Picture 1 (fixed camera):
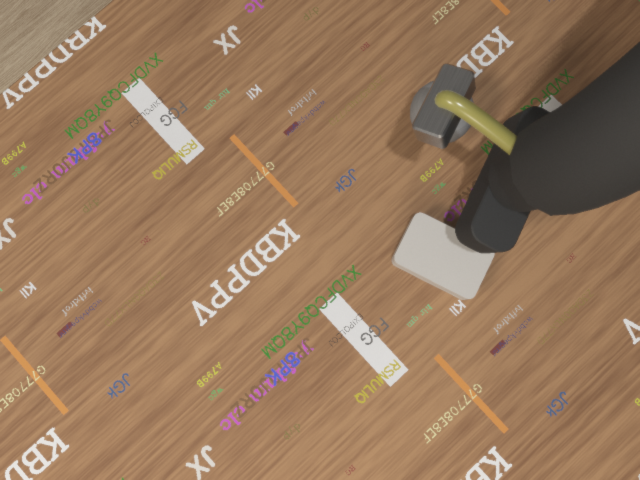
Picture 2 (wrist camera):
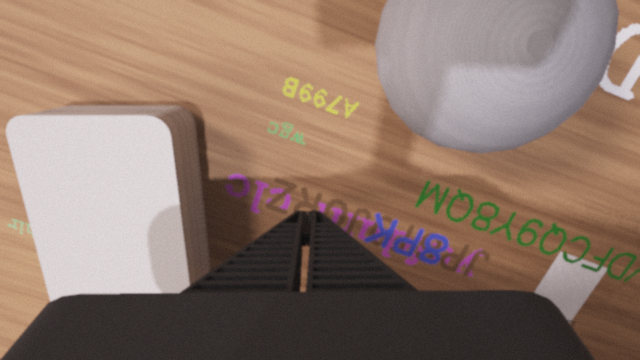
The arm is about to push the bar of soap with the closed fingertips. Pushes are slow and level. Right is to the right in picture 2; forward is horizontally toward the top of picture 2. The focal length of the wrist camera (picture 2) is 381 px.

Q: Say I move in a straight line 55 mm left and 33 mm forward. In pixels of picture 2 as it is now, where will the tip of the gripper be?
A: (159, 135)

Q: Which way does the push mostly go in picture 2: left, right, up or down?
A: left

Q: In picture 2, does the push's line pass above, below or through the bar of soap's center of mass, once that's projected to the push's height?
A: Above it

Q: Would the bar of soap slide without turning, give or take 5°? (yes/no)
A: no

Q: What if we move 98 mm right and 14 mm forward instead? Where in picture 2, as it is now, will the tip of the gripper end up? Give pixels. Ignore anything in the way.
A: (562, 183)

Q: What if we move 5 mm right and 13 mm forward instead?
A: (320, 186)

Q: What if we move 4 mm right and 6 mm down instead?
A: (319, 210)
